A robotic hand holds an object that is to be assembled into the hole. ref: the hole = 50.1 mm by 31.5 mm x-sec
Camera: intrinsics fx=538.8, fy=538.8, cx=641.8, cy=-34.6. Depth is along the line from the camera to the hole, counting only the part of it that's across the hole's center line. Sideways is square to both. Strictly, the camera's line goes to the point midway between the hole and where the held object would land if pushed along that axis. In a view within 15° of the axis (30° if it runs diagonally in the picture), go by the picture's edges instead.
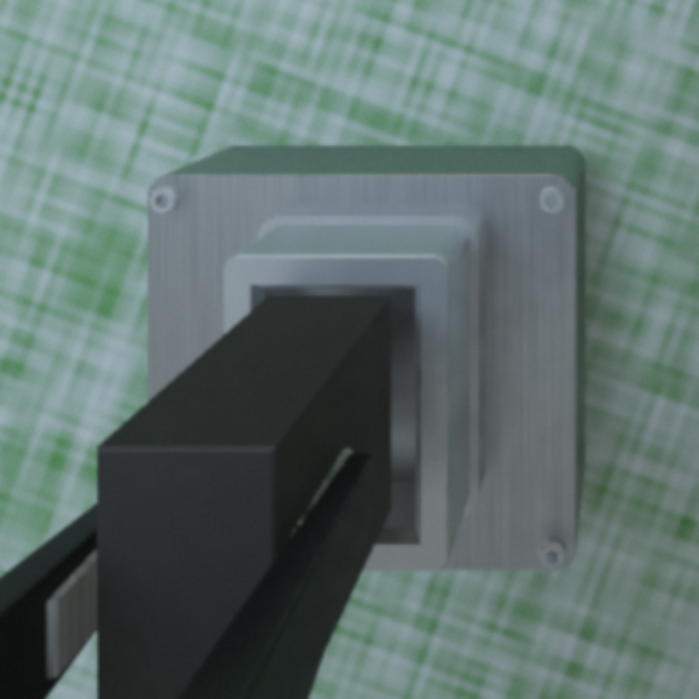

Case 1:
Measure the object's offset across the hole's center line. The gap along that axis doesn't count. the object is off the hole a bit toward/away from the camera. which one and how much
toward, 3 mm
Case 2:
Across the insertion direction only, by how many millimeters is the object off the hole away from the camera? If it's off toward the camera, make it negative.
-3 mm
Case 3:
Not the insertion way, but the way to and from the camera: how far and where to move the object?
3 mm farther from the camera
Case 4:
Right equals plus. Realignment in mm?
2 mm
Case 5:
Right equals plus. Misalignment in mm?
-2 mm
